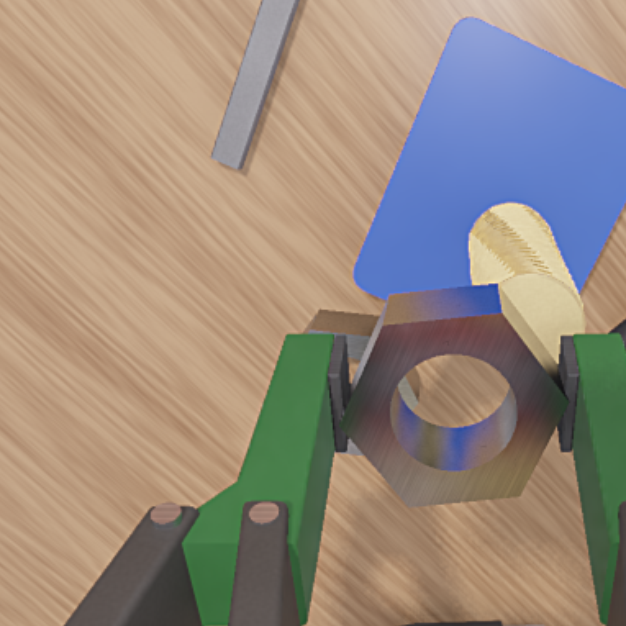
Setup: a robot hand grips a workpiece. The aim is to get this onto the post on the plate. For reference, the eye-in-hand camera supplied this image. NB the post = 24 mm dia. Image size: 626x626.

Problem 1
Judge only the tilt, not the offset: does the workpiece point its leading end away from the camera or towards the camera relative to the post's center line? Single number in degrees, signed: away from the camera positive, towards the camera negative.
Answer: 0
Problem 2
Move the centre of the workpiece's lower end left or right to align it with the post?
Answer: Right
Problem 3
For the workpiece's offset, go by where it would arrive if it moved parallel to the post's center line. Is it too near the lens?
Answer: No
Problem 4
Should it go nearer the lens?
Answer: Yes
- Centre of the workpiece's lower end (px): (453, 375)
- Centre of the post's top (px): (531, 327)
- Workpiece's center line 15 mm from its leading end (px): (453, 403)
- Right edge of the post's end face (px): (582, 321)
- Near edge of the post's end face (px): (526, 277)
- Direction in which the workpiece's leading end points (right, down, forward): [-0.01, -0.36, 0.93]
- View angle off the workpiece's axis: 22 deg
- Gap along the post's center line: 1.0 mm
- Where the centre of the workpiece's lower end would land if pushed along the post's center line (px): (453, 373)
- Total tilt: 0 deg
